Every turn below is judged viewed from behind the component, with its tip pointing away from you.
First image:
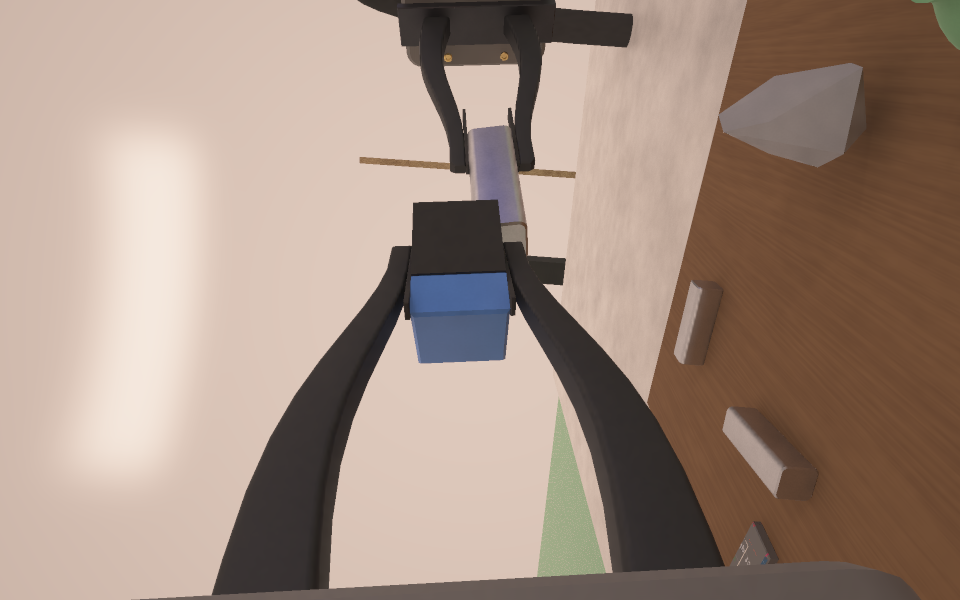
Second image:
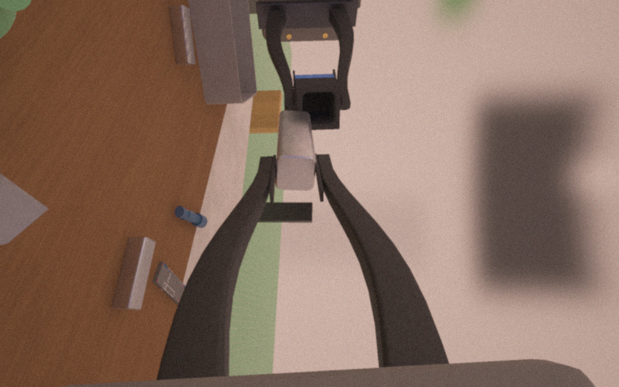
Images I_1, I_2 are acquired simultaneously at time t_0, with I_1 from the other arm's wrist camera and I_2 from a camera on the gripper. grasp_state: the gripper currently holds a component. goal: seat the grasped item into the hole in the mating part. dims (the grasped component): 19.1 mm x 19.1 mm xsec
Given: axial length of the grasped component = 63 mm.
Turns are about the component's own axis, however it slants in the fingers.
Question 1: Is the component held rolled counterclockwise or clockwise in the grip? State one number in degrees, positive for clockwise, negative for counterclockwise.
6

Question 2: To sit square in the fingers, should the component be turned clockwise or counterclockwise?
Counterclockwise
